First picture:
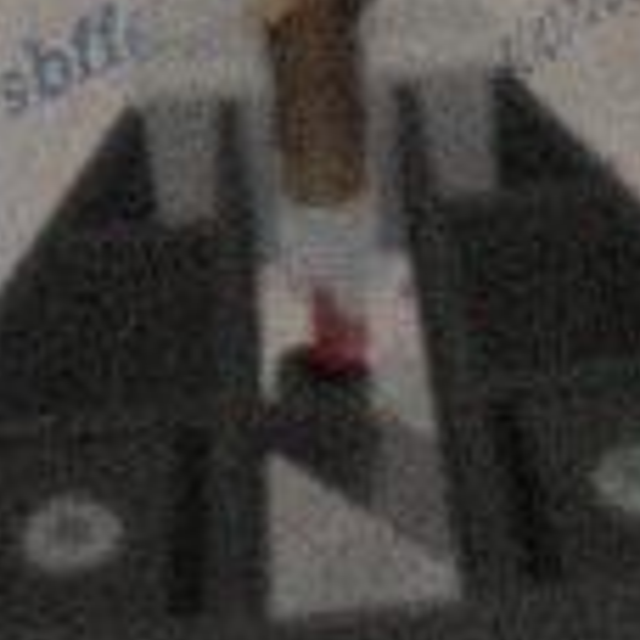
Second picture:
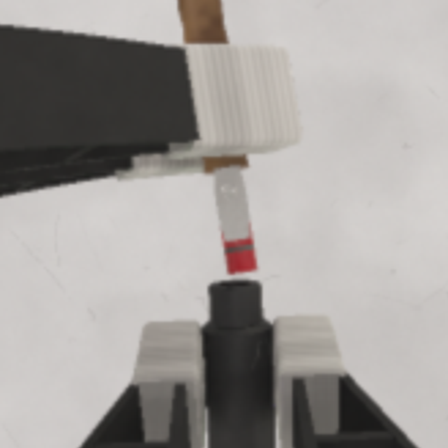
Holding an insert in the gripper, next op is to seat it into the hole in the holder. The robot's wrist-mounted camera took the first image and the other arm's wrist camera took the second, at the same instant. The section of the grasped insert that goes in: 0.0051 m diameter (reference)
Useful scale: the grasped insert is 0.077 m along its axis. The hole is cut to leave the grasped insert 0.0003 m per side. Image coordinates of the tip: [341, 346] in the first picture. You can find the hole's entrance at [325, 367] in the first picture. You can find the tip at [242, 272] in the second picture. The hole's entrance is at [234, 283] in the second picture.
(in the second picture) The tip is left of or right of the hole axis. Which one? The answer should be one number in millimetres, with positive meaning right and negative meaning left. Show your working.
Tip at [242, 272], hole at [234, 283]
Gap along the axis ≈ 1.8 mm
Pushed straight in, it lands at [243, 283]
Its miss has a component of 8.5 px right
Scale that way ≈ 6.1 px/mm
Offset = 8.5 / 6.1 = 1.4 mm
Answer: 1.4

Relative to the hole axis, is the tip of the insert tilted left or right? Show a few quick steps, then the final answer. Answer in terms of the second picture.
Tip at [242, 272]
30 mm back along its center line: [214, 93]
If it were straight, that would be at [234, 87]
The difference has a component of 20.4 px left
At about 6.2 px/mm, that's 20.4 / 6.2 = 3.3 mm
Its tail end leans asin(3.3 / 30) = 6° that way, so its tip points right
Answer: right

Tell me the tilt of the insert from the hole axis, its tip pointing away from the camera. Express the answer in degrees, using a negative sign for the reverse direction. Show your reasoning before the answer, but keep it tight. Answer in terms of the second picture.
If it were straight, the insert would be seen about 81° from end-on
It's seen about 90° from end-on
Its tail end leans 90 - 81 = 9° away from the camera, so its tip points toward the camera
Answer: -9
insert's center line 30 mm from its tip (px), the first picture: [311, 44]
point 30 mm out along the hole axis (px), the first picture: [362, 64]
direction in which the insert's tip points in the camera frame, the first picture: [0.10, 0.88, 0.46]
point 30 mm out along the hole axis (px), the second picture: [226, 99]
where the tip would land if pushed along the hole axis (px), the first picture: [339, 362]
